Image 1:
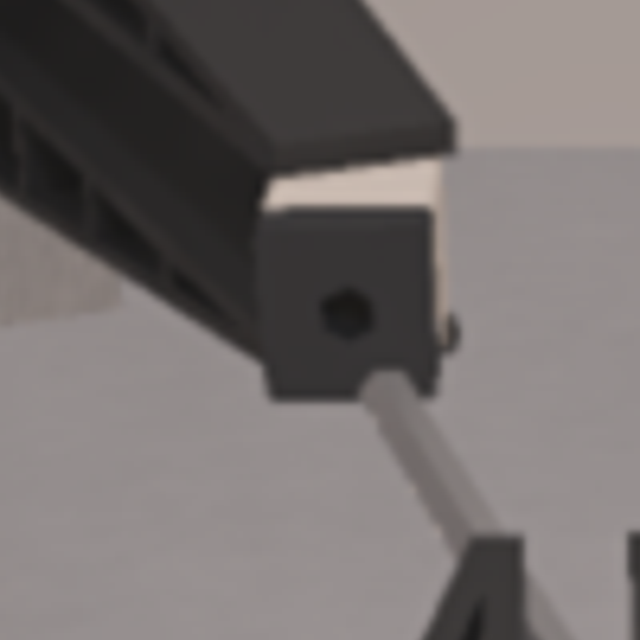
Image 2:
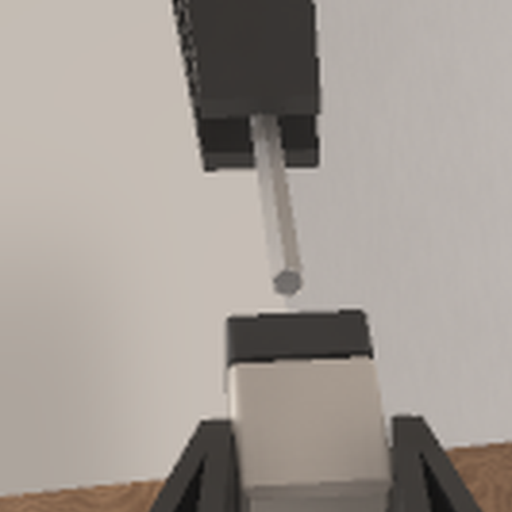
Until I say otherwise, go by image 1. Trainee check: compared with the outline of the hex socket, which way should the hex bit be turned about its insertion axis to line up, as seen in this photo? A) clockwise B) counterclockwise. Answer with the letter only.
A
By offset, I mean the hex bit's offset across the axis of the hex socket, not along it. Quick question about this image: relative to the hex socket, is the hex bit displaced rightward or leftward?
It's displaced rightward.
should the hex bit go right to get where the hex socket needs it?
no
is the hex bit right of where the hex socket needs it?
yes
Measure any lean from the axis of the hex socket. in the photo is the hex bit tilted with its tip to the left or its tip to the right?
left
